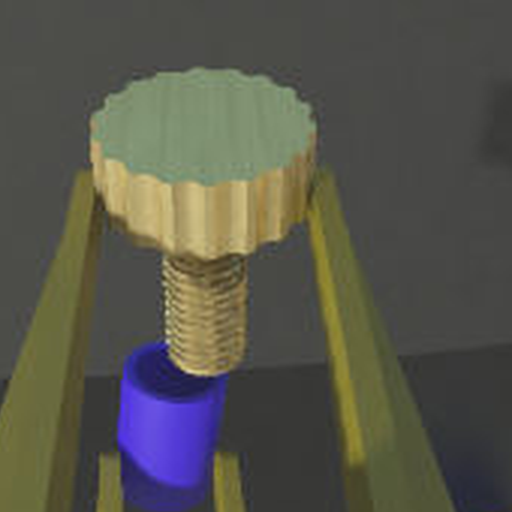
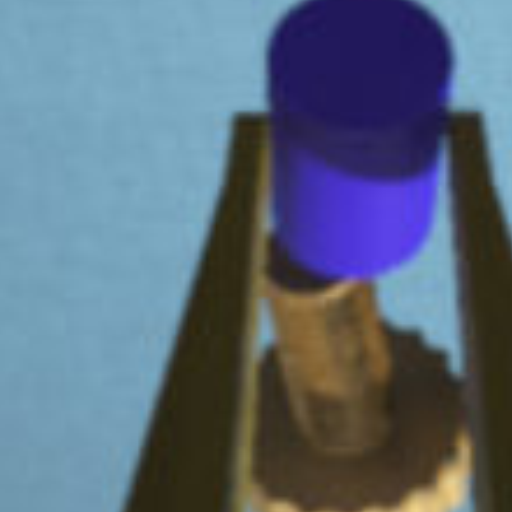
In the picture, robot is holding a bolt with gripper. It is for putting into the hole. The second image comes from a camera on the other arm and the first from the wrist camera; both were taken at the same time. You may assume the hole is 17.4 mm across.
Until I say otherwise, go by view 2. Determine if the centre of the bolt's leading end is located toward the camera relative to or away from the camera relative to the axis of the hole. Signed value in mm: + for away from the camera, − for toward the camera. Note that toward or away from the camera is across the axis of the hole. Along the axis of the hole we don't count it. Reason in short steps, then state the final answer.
View 2: tip at [311, 252], hole at [352, 207]
View 1: tip at [206, 349], hole at [175, 371]
Let g be the gap along the axis, d the offset away from view 2's camera, and s the offset to the right in view 2
s ≈ -5.3 mm
In view 2 it looks 6.4 mm out along the axis: 0.54 g - 0.84 d - 0.02 s = 6.4
In view 1 it looks 5.1 mm out along the axis: 0.8 g + 0.59 d - 0.11 s = 5.1
Solving: g = 7.6 mm, d = -2.6 mm
Answer: -2.6

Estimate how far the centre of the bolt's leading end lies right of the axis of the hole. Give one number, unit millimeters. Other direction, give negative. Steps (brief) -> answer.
Tip at [311, 252], hole at [352, 207]
Gap along the axis ≈ 7.6 mm
Pushed straight in, it lands at [311, 222]
Its miss has a component of 40.8 px left
Scale that way ≈ 7.66 px/mm
Offset = 40.8 / 7.66 = 5.3 mm
Answer: -5.3

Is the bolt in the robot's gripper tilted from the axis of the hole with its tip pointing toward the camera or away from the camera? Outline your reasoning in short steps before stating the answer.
Tip at [311, 252]
50 mm back along its center line: [353, 445]
If it were straight, that would be at [310, 407]
The difference has a component of 40.2 px toward the camera
At about 5.57 px/mm, that's 40.2 / 5.57 = 7.2 mm
Its rear end leans asin(7.2 / 50) = 8° that way, so its tip points away from the camera
Answer: away

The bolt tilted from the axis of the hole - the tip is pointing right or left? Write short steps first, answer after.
Tip at [311, 252]
50 mm back along its center line: [353, 445]
If it were straight, that would be at [310, 407]
The difference has a component of 44.4 px right
At about 6.18 px/mm, that's 44.4 / 6.18 = 7.2 mm
Its rear end leans asin(7.2 / 50) = 8° that way, so its tip points left
Answer: left
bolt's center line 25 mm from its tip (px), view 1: [205, 255]
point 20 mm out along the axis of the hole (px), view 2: [348, 282]
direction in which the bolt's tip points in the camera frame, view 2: [-0.13, -0.75, -0.65]
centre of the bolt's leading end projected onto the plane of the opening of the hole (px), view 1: [202, 378]

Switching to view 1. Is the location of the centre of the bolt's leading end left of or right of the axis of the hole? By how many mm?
5.7 mm right

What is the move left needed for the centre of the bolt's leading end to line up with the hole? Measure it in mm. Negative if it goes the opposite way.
5.7

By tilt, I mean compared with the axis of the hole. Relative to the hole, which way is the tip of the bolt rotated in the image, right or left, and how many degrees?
Right, 6 degrees
